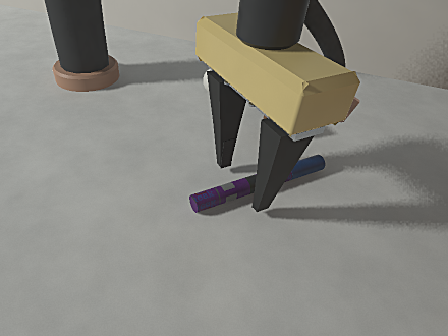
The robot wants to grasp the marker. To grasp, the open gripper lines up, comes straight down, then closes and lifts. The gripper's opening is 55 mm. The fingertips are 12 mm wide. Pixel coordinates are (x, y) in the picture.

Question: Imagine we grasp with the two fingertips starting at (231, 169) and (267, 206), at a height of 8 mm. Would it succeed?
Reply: Yes.
